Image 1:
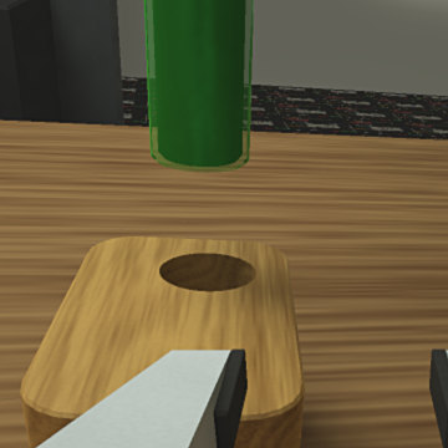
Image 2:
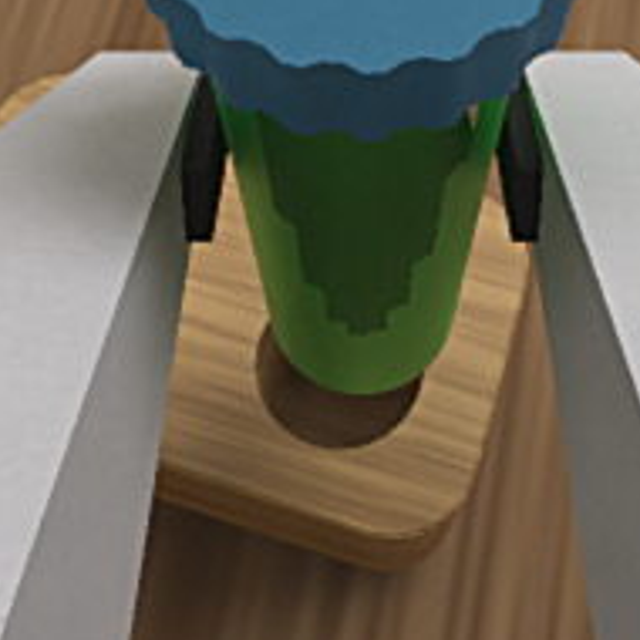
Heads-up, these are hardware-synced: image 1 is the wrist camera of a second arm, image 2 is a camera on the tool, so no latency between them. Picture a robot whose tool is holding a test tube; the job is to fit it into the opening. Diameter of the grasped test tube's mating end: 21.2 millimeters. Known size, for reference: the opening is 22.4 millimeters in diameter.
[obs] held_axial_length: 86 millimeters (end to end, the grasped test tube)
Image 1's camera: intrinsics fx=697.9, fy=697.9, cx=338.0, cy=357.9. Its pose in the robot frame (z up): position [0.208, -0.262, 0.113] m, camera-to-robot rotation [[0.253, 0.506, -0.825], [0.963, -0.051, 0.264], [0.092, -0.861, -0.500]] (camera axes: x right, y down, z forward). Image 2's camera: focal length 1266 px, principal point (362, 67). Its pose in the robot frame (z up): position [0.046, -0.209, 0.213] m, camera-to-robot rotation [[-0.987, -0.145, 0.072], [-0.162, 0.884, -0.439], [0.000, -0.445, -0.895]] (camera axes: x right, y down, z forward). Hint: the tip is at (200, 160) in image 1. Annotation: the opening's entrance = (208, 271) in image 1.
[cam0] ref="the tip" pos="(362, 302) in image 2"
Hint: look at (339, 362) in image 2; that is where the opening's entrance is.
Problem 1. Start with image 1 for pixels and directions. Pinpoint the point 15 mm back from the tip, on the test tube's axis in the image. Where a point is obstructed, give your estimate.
(200, 88)

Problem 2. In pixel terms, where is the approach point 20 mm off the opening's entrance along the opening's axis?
(208, 187)

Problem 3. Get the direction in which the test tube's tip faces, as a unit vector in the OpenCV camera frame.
[-0.09, 0.86, 0.50]

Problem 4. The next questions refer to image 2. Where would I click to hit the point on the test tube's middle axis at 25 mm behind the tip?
(362, 230)

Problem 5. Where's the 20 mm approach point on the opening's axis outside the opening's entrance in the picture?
(337, 322)

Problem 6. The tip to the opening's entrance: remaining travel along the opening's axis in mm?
25.2 mm

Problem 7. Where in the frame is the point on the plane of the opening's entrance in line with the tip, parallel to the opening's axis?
(362, 355)

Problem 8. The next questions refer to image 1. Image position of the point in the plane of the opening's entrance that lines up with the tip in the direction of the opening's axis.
(201, 266)

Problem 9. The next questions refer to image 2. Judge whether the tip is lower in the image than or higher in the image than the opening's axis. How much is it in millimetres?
0.9 mm higher

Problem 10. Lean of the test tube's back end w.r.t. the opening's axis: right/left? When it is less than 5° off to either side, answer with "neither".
neither

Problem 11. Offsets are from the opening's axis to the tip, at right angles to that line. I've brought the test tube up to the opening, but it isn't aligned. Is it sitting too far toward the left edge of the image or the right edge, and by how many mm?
The right edge, 2.9 mm

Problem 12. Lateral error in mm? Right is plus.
2.9 mm

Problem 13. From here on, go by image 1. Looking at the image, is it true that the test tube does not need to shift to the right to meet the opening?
No

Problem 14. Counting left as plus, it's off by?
1.6 mm
